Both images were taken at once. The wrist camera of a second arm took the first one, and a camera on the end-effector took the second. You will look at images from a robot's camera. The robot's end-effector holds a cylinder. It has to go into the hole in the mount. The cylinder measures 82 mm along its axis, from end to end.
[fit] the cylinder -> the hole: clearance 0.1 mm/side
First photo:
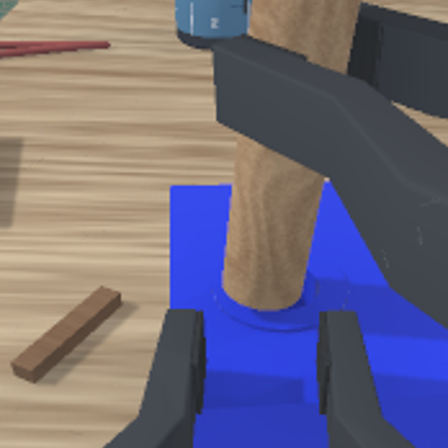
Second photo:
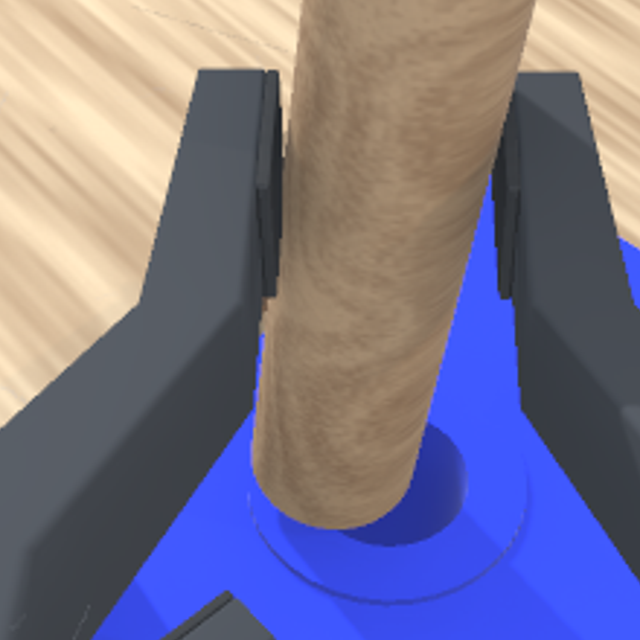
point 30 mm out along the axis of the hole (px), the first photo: [285, 174]
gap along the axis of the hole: 4 mm
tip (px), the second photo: [333, 456]
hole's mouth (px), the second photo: [387, 476]
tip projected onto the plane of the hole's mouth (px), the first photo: [262, 297]
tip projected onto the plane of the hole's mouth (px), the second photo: [332, 474]
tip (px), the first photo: [262, 285]
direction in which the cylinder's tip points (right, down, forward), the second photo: [-0.15, 0.66, 0.73]
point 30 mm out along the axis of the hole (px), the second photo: [402, 308]
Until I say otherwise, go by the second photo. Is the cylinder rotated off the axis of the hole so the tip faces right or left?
left
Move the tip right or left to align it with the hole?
right
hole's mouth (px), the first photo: [280, 285]
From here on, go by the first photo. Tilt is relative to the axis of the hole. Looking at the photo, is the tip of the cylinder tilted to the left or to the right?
To the left.
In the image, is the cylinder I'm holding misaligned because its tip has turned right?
No
